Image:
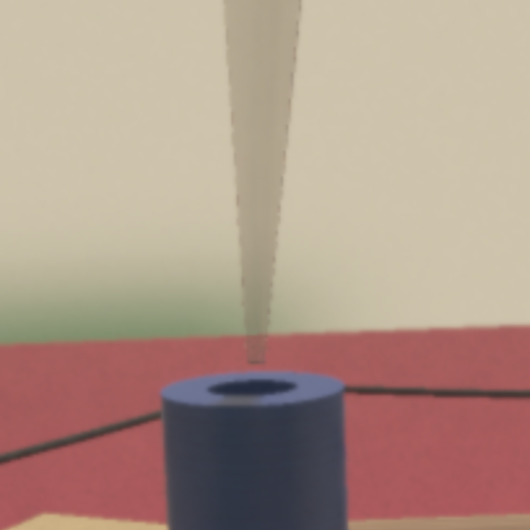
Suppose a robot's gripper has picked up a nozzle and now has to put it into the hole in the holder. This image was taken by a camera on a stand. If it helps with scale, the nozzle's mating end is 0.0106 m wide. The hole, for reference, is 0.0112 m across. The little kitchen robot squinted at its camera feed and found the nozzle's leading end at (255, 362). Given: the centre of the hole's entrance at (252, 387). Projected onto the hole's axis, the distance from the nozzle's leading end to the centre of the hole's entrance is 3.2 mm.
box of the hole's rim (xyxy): [207, 379, 297, 396]
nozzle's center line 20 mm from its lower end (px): (258, 198)
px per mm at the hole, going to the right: 8.1
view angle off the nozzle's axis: 80.7°
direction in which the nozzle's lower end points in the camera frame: [-0.02, 0.98, 0.18]
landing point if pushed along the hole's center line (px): (256, 388)
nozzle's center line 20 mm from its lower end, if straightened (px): (249, 198)
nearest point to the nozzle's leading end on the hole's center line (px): (251, 362)

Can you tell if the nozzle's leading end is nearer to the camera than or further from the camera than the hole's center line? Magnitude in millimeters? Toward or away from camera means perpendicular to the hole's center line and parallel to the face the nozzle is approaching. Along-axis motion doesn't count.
0.5 mm nearer
